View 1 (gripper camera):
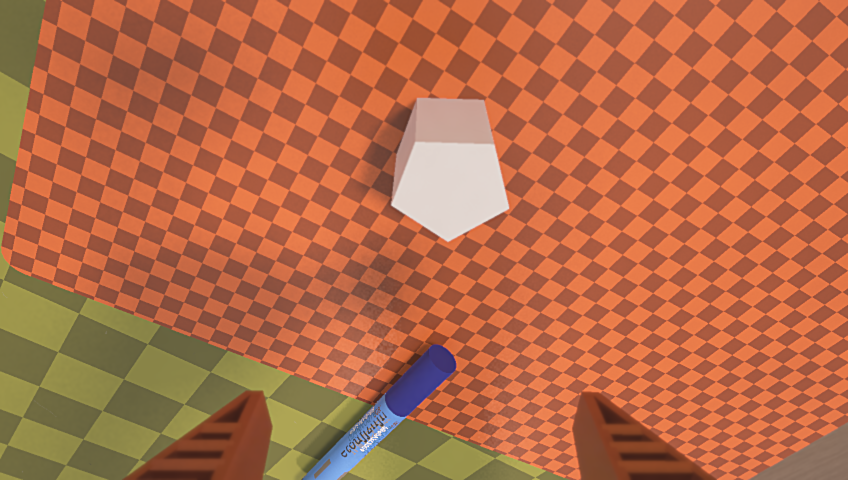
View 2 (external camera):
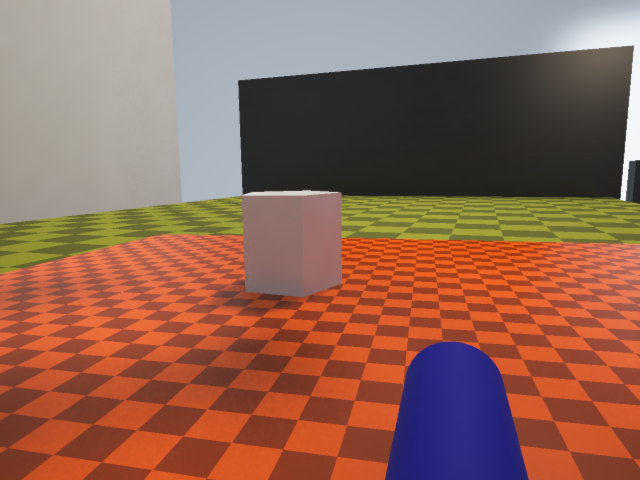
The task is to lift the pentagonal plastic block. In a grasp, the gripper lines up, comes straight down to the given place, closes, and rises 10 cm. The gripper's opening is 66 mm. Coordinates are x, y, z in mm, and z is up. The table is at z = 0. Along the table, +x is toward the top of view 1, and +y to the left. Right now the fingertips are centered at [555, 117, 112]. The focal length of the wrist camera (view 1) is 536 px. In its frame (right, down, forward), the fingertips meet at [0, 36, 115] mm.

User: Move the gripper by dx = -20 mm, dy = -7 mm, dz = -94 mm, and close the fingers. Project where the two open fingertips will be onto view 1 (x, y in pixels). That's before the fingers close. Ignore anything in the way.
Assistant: [356, 234] and [530, 235]

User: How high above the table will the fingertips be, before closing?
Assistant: 18 mm

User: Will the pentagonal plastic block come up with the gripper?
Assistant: No
